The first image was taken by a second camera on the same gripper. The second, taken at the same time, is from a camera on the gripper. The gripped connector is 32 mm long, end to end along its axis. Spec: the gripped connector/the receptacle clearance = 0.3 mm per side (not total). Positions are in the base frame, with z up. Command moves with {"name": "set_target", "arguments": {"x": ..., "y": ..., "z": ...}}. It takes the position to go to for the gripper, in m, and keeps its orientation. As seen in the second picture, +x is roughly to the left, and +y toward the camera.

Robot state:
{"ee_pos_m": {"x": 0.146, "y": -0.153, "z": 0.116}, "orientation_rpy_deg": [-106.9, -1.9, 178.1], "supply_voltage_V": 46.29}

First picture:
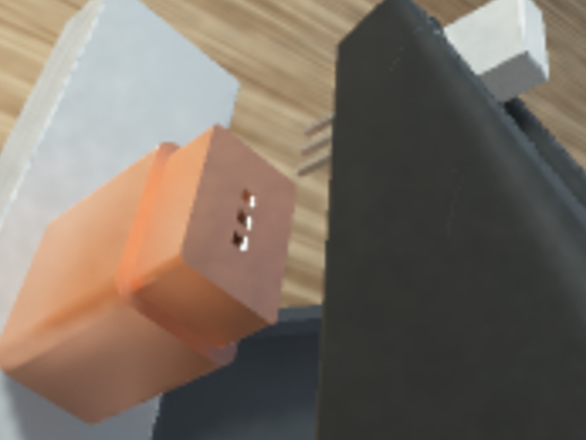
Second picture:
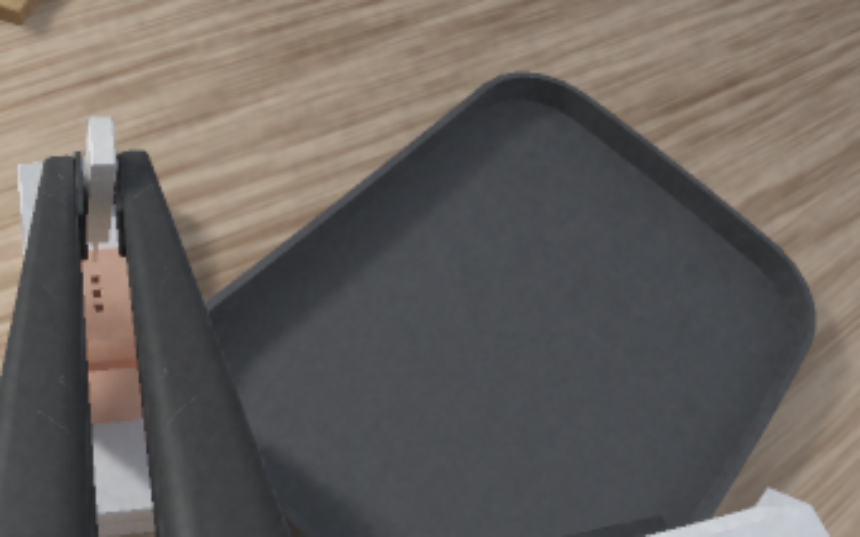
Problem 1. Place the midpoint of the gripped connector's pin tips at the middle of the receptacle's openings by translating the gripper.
{"name": "set_target", "arguments": {"x": 0.146, "y": -0.147, "z": 0.106}}
